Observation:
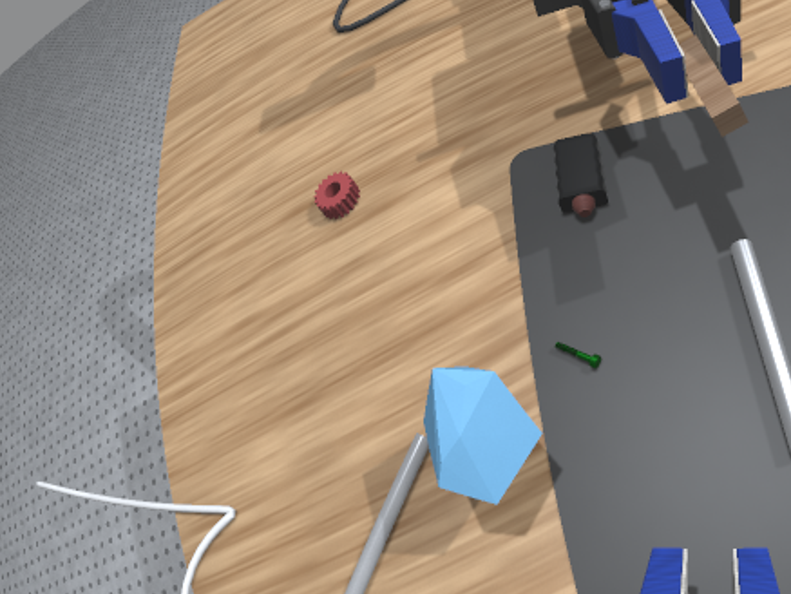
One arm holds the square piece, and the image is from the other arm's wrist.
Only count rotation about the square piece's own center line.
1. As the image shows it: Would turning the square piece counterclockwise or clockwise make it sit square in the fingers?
Clockwise
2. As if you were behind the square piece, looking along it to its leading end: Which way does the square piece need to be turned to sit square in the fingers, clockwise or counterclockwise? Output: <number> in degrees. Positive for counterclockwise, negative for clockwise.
17
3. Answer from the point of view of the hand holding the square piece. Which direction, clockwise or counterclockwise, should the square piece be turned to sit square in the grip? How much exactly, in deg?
Counterclockwise, 17°
